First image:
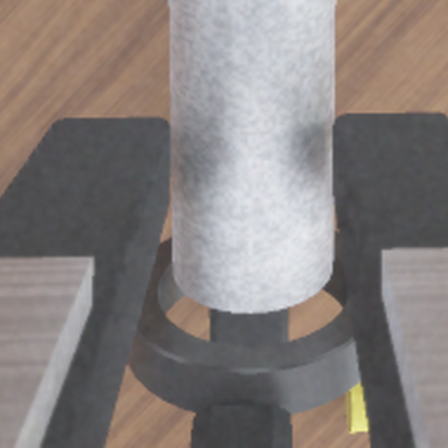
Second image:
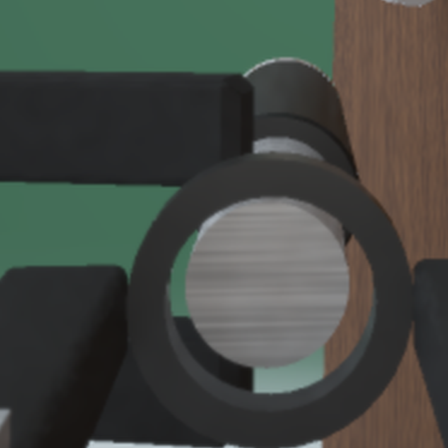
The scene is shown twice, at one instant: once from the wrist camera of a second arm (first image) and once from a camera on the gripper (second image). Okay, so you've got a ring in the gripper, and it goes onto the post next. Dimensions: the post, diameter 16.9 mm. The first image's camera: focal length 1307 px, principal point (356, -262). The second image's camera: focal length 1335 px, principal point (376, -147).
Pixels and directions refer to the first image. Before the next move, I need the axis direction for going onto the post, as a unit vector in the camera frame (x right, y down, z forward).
[0.01, -0.98, -0.17]

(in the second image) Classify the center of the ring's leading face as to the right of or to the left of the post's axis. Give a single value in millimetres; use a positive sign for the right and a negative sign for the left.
1

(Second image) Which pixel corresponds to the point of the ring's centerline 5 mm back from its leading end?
(271, 302)

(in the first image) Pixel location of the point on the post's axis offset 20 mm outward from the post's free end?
(253, 433)

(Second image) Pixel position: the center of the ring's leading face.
(271, 289)

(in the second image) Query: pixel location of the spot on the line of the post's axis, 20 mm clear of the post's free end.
(261, 341)

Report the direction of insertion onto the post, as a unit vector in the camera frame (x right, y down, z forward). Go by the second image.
[-0.05, 0.07, 1.00]

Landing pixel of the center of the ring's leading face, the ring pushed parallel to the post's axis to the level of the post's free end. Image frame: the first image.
(254, 261)

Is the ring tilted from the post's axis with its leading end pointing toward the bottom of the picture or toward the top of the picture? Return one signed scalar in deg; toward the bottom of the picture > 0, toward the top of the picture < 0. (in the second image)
0

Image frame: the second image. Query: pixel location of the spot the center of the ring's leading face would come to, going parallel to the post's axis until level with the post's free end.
(272, 283)

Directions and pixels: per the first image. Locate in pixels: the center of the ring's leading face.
(254, 285)

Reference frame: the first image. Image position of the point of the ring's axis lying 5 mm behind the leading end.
(254, 327)

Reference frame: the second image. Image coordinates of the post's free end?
(267, 284)

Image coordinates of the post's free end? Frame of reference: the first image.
(253, 264)

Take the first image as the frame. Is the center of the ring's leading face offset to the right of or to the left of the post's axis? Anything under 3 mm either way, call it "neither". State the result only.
neither

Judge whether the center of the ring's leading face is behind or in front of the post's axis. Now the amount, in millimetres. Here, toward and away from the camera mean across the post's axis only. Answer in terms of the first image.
1 mm behind

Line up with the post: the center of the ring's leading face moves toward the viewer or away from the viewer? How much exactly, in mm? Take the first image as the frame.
1 mm toward
